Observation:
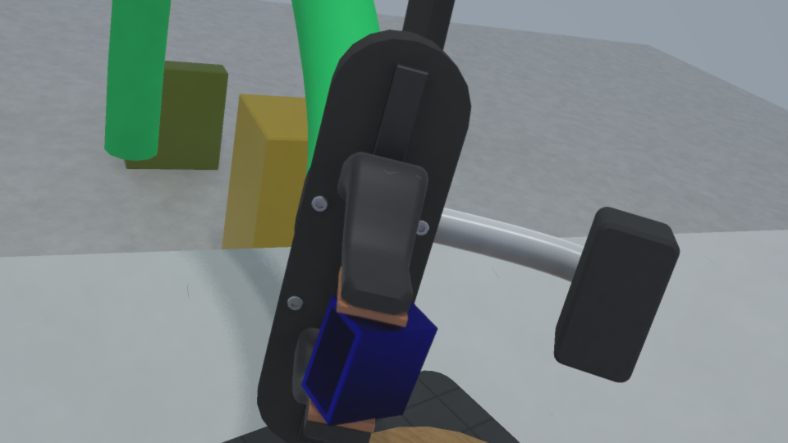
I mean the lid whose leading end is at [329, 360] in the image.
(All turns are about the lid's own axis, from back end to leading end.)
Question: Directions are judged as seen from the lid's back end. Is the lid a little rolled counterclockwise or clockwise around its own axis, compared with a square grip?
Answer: Counterclockwise
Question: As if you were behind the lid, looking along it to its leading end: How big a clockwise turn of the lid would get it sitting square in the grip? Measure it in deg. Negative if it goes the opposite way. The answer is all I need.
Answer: +4
